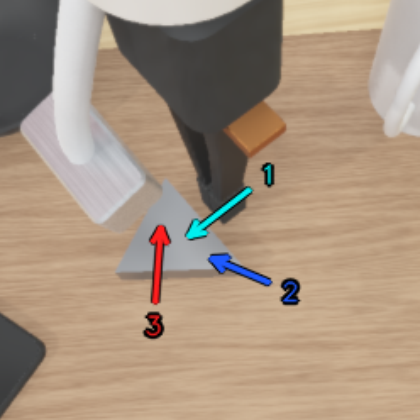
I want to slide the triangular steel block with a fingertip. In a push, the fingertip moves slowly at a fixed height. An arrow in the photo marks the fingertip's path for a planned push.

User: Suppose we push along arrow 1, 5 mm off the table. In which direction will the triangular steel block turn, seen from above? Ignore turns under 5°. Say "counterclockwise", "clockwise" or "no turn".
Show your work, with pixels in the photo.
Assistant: The push goes from [248, 190] to [189, 235].
In the photo, it goes mostly left.
The center of mass is at [176, 243].
The push's line passes through the center of mass.
Pushing left, through the center of mass, slides it with almost no turn.
Answer: no turn
